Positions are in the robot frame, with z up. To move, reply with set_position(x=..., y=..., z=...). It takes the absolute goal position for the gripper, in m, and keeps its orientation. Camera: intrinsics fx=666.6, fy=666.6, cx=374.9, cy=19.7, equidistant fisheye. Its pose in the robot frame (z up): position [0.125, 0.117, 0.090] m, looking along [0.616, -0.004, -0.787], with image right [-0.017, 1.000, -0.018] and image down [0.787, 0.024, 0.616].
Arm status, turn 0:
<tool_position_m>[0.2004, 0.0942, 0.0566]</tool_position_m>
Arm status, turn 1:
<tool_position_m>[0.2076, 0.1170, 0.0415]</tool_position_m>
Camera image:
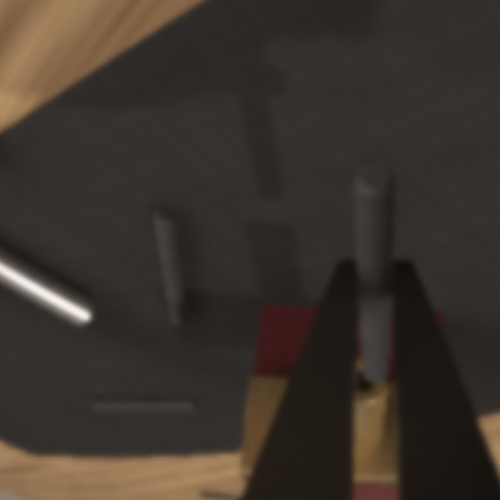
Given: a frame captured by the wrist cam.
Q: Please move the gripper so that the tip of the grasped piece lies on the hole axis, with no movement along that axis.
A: set_position(x=0.2076, y=0.1146, z=0.0400)
